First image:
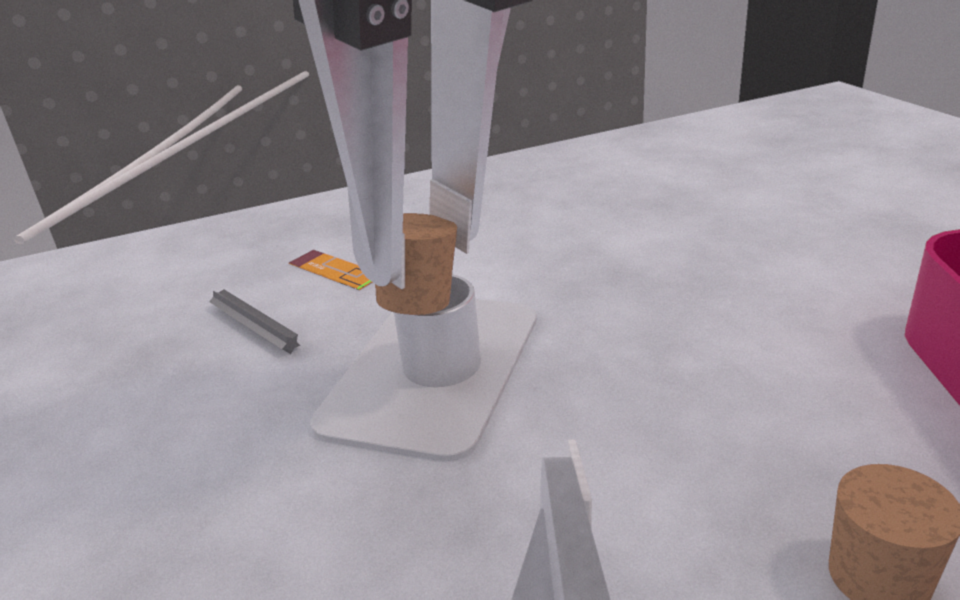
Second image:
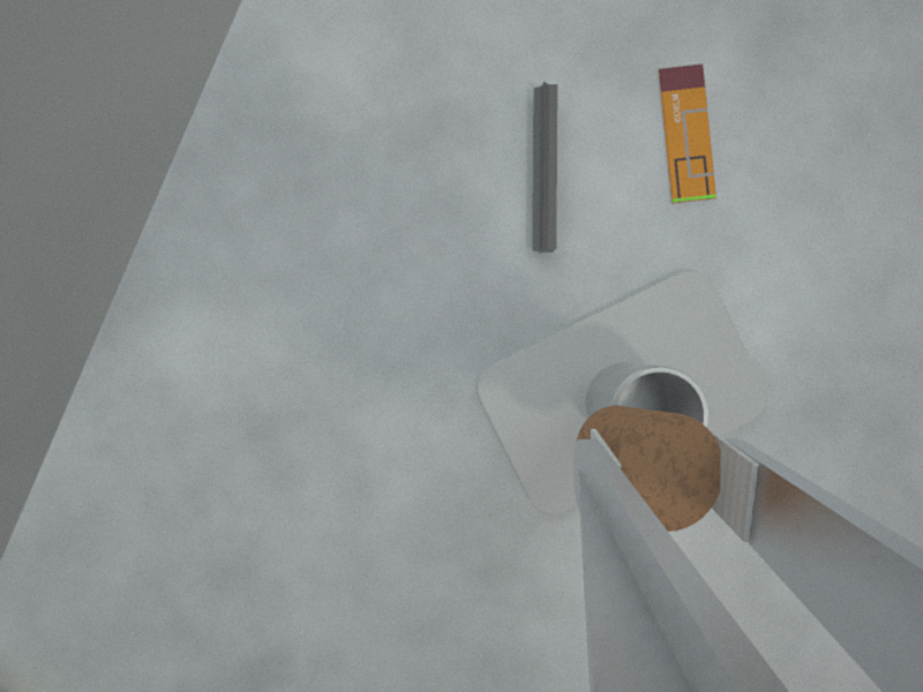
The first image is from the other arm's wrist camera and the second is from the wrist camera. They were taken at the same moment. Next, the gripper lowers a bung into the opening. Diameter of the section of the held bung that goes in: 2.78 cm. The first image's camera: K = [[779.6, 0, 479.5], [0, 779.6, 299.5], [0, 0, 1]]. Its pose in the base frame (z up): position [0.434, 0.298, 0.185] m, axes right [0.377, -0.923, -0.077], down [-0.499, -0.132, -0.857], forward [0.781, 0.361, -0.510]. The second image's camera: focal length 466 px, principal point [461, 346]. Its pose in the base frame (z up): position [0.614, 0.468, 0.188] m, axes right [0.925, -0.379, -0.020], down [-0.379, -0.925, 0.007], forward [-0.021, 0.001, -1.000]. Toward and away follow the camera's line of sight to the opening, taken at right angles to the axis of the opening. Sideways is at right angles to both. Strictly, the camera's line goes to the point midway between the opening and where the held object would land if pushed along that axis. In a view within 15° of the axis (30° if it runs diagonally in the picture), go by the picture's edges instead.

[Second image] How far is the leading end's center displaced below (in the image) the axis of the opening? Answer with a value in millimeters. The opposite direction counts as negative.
15.6
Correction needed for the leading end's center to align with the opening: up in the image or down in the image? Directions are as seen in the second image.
Up
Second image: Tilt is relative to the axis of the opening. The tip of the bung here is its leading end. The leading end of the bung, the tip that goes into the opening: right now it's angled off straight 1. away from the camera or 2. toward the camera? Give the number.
2
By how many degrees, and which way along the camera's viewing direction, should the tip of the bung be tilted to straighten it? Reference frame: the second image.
9° away from the camera
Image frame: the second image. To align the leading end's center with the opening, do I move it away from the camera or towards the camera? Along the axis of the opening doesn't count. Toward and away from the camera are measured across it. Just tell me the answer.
Away
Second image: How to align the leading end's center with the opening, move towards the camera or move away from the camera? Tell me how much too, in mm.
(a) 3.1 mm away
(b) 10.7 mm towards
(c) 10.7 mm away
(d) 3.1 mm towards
c
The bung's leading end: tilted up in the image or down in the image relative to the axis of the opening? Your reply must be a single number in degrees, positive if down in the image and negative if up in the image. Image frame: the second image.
5
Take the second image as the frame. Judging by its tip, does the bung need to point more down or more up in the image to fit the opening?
up
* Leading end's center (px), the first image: [412, 299]
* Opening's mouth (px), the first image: [433, 293]
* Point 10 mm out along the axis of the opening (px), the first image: [430, 270]
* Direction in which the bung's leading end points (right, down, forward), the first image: [-0.05, 0.92, 0.39]
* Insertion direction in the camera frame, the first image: [0.08, 0.86, 0.51]
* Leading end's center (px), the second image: [615, 447]
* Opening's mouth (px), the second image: [659, 415]
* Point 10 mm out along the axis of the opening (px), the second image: [673, 420]
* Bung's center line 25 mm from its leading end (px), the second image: [664, 469]
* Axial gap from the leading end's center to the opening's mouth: 8.2 mm
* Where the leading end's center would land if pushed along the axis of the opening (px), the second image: [608, 442]
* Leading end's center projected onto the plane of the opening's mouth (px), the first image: [415, 319]
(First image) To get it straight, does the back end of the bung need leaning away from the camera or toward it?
Toward the camera
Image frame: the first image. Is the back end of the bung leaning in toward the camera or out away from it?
away
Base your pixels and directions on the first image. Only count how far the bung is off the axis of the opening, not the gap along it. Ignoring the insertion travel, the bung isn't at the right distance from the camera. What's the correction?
Move it farther from the camera.
